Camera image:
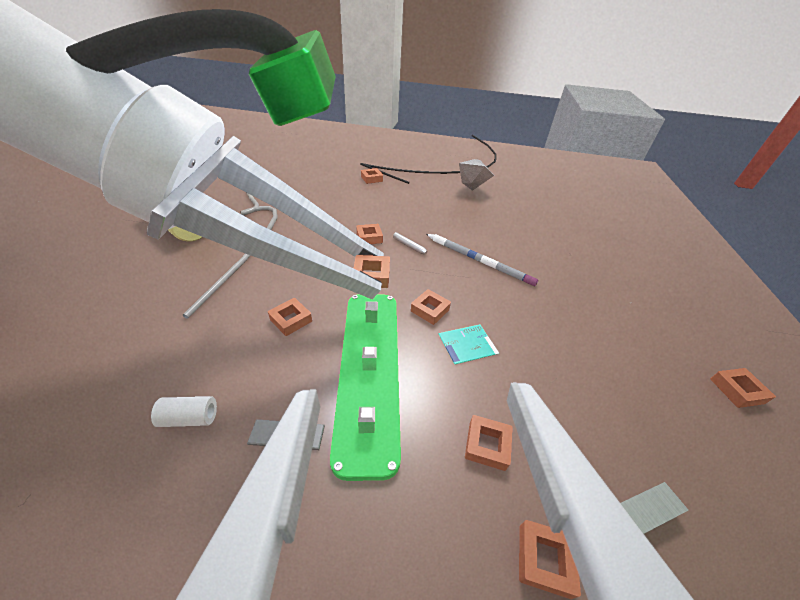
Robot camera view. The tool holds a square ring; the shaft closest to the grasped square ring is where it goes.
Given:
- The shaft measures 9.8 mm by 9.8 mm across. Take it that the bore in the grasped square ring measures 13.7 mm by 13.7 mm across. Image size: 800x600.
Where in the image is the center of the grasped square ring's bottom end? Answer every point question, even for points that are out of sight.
(371, 276)
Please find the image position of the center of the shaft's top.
(371, 304)
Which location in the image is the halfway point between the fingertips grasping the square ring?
(378, 275)
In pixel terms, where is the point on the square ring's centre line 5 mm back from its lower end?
(371, 271)
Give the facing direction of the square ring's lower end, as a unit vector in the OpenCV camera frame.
[-0.06, 0.73, 0.69]
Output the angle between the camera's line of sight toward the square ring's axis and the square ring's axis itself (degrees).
51
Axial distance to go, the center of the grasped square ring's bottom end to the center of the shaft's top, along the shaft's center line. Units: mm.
26.0 mm
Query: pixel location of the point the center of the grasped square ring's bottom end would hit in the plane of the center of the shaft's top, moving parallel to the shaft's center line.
(371, 302)
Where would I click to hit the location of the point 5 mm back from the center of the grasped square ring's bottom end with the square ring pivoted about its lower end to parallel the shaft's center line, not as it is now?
(371, 271)
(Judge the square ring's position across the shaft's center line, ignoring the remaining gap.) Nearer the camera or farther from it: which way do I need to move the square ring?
Nearer the camera.
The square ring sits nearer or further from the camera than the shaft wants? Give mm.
Further, 2.2 mm.
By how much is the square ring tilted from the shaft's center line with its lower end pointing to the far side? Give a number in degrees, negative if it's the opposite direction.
0
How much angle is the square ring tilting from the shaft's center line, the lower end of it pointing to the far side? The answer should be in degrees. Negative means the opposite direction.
0
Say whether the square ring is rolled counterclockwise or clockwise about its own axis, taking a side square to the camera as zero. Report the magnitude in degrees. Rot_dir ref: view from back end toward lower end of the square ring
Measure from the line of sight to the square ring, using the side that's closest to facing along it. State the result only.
4 degrees clockwise
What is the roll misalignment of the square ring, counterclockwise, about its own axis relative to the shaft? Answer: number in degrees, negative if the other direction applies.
-2
